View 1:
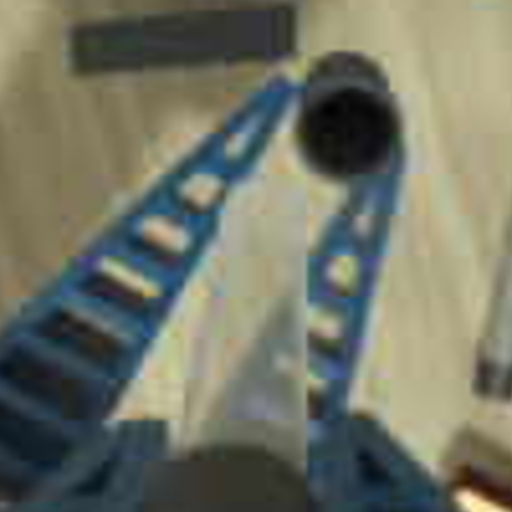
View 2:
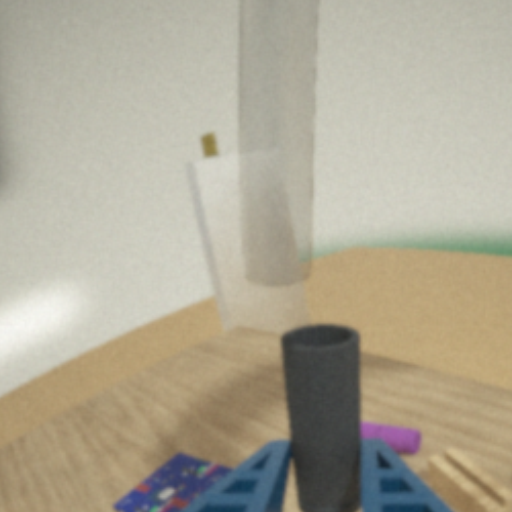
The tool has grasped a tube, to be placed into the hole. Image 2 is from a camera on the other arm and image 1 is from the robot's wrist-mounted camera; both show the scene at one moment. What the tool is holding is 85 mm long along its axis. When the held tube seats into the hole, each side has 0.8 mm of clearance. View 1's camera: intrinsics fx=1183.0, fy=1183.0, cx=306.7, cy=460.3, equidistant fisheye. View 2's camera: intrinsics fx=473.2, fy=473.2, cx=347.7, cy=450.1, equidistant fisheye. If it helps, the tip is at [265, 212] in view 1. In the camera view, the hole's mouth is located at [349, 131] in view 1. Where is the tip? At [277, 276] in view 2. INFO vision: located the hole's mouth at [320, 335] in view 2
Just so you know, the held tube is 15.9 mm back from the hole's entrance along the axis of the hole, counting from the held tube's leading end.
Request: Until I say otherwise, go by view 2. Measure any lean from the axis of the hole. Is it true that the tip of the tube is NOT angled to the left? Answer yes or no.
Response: no
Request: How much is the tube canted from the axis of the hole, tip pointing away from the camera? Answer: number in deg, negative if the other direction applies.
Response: 5.6
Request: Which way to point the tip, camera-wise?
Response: Toward the camera.
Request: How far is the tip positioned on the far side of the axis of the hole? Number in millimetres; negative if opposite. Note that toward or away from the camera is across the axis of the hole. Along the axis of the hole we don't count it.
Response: -12.7
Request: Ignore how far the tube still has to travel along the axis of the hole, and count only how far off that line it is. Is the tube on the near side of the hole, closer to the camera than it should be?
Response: Yes
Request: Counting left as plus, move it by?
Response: -7.2 mm
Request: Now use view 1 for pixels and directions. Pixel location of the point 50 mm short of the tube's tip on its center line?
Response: [247, 382]
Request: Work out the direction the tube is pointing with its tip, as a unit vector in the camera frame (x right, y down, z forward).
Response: [0.00, -0.52, 0.85]
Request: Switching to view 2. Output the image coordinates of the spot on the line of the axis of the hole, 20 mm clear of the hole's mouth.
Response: [315, 240]
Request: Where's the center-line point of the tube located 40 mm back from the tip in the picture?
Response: [278, 40]
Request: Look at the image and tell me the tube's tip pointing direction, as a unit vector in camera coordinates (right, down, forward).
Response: [-0.04, 0.78, 0.62]
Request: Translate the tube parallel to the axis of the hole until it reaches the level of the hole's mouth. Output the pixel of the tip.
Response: [284, 361]
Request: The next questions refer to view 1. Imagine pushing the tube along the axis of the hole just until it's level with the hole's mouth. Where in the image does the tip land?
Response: [270, 189]
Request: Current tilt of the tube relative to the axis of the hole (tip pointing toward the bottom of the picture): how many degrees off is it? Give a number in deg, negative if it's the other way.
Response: -6.5
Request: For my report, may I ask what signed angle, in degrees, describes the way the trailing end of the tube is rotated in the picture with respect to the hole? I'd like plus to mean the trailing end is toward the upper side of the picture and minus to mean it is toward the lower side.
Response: -6.5°
